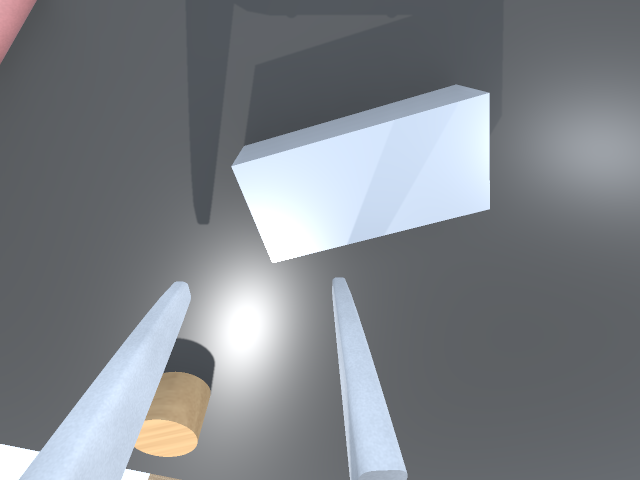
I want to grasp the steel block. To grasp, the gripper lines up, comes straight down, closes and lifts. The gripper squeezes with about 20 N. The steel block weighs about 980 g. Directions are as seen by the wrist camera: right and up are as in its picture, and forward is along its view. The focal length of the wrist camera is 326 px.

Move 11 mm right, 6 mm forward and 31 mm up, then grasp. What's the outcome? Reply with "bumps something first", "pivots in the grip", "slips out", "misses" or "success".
bumps something first
